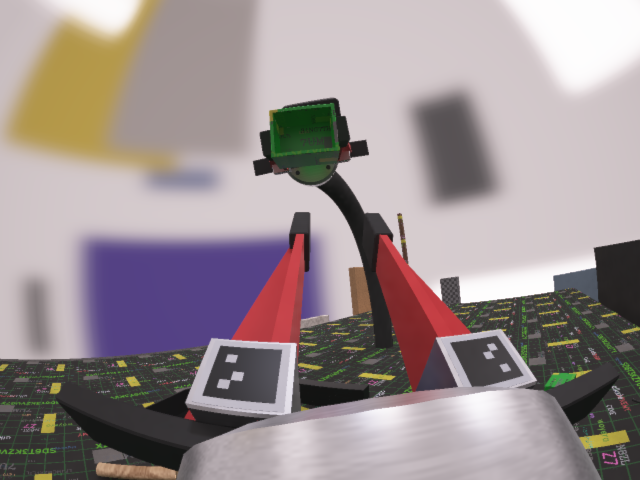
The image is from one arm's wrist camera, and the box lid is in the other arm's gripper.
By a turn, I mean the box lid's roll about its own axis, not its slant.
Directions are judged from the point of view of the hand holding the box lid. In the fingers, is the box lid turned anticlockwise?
yes
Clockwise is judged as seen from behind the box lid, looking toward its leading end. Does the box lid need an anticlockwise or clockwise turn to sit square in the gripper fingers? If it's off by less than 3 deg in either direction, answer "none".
clockwise
